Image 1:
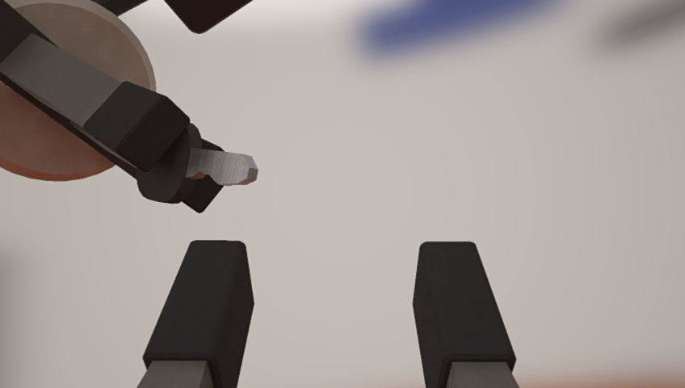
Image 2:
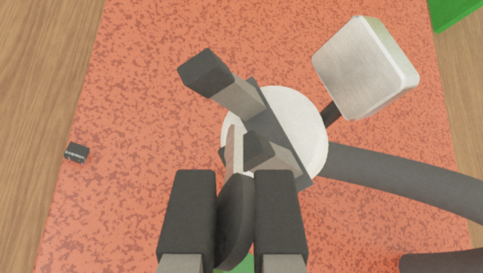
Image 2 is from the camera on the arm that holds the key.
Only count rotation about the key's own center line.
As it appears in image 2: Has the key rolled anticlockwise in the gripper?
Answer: No
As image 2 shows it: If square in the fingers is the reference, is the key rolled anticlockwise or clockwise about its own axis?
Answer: Clockwise
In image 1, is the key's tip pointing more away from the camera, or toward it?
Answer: Toward
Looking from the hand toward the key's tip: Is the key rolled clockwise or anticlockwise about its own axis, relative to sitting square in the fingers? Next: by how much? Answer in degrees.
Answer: Clockwise, 25°
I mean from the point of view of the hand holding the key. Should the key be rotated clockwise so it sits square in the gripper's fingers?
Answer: No
